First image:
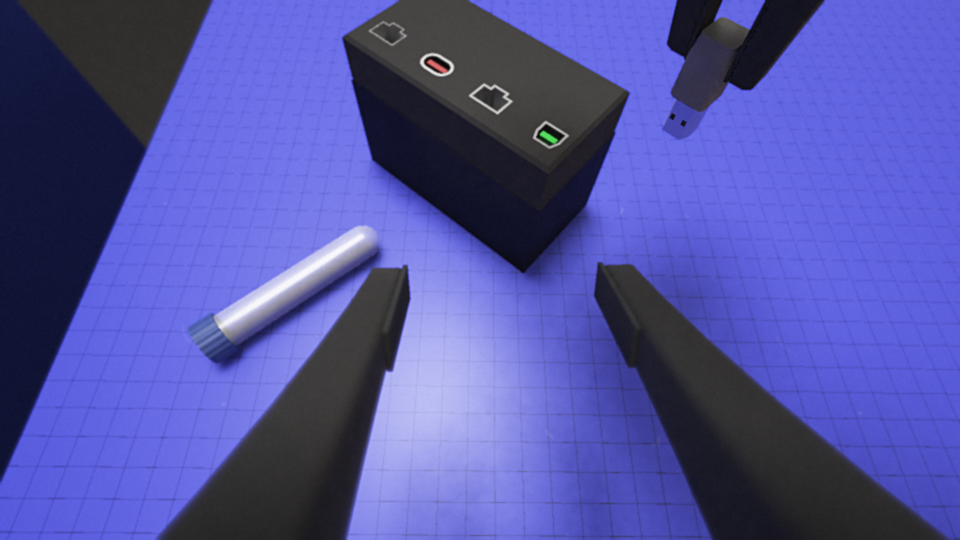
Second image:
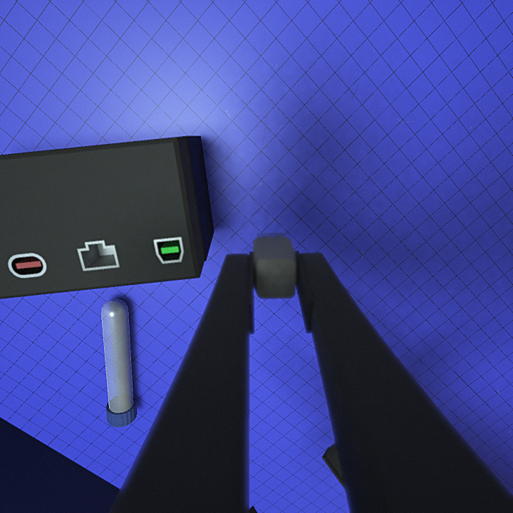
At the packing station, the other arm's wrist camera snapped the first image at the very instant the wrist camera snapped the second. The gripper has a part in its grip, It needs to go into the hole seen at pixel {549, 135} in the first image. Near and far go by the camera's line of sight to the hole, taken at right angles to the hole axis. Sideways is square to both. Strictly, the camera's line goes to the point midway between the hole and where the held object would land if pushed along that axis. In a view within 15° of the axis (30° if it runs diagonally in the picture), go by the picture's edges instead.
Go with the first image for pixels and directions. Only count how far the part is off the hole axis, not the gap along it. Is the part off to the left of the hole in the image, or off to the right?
It's off to the right.

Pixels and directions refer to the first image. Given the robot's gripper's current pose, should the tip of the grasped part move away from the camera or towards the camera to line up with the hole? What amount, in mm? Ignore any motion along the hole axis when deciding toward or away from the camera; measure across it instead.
Away, 5.7 mm

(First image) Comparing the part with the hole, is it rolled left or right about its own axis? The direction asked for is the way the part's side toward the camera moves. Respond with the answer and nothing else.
Left

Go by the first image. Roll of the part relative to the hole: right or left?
Left

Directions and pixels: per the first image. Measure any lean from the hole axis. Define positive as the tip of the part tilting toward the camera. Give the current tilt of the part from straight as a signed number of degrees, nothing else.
2

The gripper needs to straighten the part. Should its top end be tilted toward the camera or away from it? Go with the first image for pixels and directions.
toward
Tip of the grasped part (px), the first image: [677, 129]
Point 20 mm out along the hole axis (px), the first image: [559, 89]
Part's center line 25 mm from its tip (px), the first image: [718, 50]
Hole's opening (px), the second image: [169, 250]
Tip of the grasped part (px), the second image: [269, 244]
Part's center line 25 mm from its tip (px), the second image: [274, 272]
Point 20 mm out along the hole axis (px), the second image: [157, 269]
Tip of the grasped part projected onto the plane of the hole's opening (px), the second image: [264, 225]
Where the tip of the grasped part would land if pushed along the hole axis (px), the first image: [647, 181]
